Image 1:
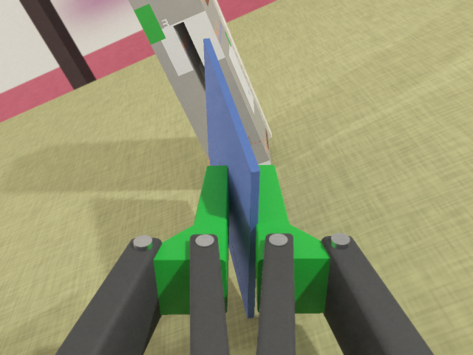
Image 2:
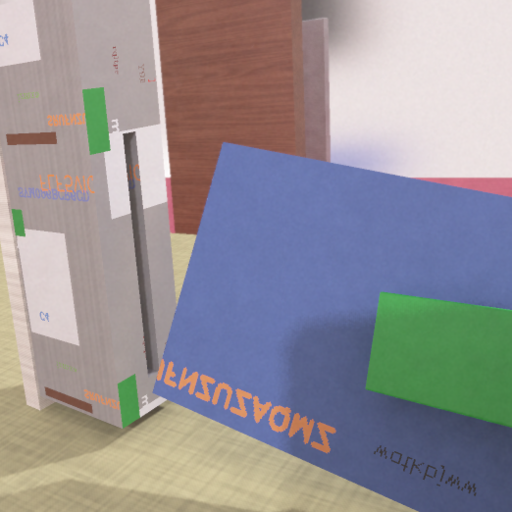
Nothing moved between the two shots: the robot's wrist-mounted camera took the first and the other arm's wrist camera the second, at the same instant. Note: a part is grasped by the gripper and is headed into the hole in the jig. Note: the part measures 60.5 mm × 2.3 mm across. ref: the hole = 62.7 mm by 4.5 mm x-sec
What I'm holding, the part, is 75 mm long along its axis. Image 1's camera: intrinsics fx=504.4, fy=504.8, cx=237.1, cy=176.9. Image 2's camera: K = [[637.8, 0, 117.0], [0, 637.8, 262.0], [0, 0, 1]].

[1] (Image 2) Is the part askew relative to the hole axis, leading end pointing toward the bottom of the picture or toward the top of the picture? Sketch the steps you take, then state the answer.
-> Leading end at [188, 269]
30 mm back along its center line: [313, 309]
If it were straight, that would be at [307, 287]
The difference has a component of 21.0 px toward the bottom of the picture
At about 4.88 px/mm, that's 21.0 / 4.88 = 4.3 mm
Its rear end leans asin(4.3 / 30) = 8° that way, so its leading end points toward the top of the picture
So: up

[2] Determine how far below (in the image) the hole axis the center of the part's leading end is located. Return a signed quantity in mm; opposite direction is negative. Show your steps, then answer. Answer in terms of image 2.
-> Leading end at [188, 269], hole at [142, 259]
Gap along the axis ≈ 14.8 mm
Pushed straight in, it lands at [141, 262]
Its miss has a component of 3.0 px toward the bottom of the picture
Scale that way ≈ 4.01 px/mm
Offset = 3.0 / 4.01 = 0.7 mm
So: 0.7

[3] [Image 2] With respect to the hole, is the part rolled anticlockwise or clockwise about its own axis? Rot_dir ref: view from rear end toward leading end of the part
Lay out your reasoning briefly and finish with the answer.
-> Across its leading end, its midline runs from [154, 390] to [224, 144]
Matched to the hole, that would run from [177, 378] to [202, 142]
So it's rolled about 21° clockwise
So: clockwise

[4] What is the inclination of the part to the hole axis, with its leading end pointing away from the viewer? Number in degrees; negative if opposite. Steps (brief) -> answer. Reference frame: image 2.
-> If it were straight, the part would be seen about 53° from end-on
It's seen about 65° from end-on
Its rear end leans 65 - 53 = 12° away from the viewer, so its leading end points toward the viewer
So: -12

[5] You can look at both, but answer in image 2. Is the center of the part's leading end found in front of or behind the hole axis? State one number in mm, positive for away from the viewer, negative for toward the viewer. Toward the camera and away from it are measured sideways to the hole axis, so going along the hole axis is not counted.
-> -0.1

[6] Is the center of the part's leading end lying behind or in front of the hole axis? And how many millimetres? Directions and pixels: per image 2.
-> 0.1 mm in front
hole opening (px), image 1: [211, 94]
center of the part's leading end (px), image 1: [209, 111]
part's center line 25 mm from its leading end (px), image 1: [220, 149]
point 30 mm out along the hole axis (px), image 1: [207, 126]
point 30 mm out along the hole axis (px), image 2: [245, 274]
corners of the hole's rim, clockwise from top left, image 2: [122, 133], [135, 131], [159, 371], [148, 377]
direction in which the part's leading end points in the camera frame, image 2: [-0.81, -0.27, 0.52]
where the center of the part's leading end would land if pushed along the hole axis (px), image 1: [211, 96]

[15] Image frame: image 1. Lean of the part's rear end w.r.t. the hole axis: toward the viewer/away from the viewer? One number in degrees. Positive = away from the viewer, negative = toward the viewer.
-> 7

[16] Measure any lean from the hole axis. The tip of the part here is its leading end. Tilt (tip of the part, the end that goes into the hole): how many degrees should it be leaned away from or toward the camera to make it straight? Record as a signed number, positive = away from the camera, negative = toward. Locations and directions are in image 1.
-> 7°
